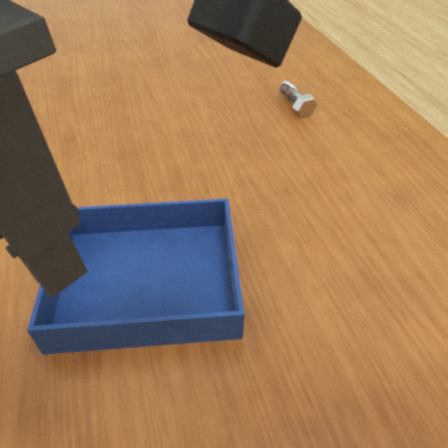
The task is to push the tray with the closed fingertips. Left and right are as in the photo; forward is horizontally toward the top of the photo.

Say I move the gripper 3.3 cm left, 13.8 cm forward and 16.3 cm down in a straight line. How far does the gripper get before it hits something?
All the way
